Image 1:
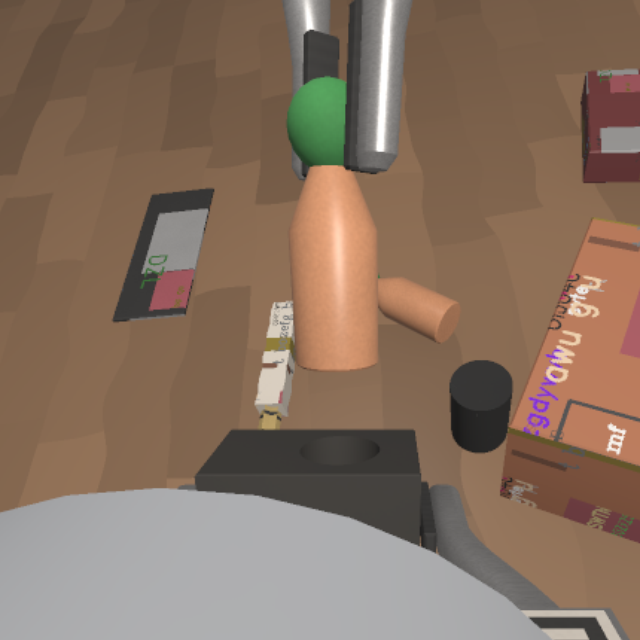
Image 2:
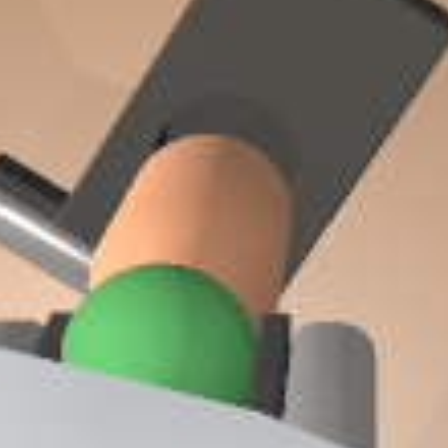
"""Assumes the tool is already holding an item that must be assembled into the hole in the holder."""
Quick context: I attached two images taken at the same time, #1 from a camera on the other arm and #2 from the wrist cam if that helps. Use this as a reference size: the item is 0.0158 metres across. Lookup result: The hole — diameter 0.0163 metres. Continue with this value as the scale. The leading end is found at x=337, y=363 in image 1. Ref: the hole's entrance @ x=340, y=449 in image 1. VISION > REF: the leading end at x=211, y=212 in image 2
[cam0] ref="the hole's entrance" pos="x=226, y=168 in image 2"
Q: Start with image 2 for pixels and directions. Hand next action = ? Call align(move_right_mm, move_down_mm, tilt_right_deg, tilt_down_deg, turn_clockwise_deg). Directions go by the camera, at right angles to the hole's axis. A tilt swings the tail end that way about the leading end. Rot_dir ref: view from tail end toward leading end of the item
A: align(0.0, 0.0, 0, 0, 0)
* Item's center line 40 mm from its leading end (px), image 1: x=329, y=128
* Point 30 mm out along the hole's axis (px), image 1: x=335, y=298
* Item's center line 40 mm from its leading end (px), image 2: x=160, y=360
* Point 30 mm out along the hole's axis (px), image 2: x=197, y=248
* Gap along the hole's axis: 17.8 mm
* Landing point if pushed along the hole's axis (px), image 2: x=227, y=168
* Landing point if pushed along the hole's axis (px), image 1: x=340, y=449
